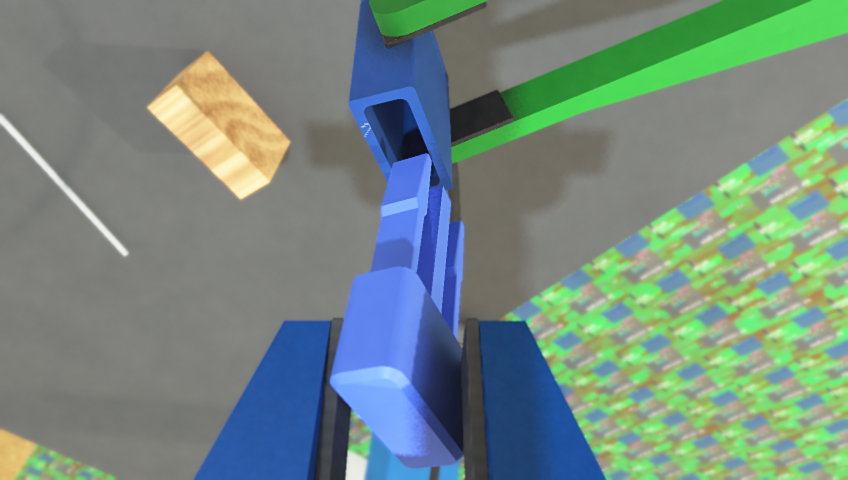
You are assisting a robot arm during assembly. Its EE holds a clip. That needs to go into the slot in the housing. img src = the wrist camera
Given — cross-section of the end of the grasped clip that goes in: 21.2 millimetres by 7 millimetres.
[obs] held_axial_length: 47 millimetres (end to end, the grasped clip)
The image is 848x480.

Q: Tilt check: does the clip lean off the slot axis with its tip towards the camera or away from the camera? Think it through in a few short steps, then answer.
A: If it were straight, the clip would be seen about 48° from end-on
It's seen about 41° from end-on
Its rear end leans 48 - 41 = 7° towards the camera, so its tip points away from the camera
Final answer: away
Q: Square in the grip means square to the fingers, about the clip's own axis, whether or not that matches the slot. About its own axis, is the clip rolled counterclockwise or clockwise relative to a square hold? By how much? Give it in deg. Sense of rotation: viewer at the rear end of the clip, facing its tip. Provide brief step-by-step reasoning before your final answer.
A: Across its tip, its midline runs from (412, 201) to (447, 192)
Square in the fingers, that would run from (411, 195) to (448, 197)
So it's rolled about 23° counterclockwise
Final answer: counterclockwise, 23°
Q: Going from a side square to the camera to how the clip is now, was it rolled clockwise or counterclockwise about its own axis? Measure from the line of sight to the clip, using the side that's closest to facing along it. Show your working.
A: Across its tip, its midline runs from (412, 201) to (447, 192)
Square to the camera, that would run from (411, 194) to (448, 199)
So it's rolled about 28° counterclockwise
Final answer: counterclockwise
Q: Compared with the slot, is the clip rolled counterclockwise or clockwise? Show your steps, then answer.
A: Across its tip, its midline runs from (412, 201) to (447, 192)
Matched to the slot, that would run from (412, 199) to (447, 193)
So it's rolled about 6° counterclockwise
Final answer: counterclockwise
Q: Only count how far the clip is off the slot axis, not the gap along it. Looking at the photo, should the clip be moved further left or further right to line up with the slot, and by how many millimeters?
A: Further left, 4.8 mm
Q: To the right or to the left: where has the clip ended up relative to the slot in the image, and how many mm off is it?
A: To the right, 4.8 mm
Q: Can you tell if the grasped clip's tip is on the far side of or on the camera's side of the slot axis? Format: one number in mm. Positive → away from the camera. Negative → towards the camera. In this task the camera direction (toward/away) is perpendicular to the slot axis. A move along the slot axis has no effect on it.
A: 8.9
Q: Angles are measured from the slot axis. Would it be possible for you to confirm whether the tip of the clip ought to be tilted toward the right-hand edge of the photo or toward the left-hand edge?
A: It ought to be tilted toward the left-hand edge.
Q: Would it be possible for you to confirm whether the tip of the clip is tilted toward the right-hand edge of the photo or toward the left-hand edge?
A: It is tilted toward the right-hand edge.
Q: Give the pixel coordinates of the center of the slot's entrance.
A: (404, 148)
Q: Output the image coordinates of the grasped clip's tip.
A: (429, 196)
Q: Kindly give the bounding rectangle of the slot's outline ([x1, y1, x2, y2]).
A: [361, 96, 441, 192]
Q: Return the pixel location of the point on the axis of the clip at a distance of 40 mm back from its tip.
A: (406, 379)
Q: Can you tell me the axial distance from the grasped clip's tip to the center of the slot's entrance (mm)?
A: 3.6 mm
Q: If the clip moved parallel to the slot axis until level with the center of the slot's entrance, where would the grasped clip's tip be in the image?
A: (429, 183)
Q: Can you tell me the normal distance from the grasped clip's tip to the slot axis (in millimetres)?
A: 10.1 mm
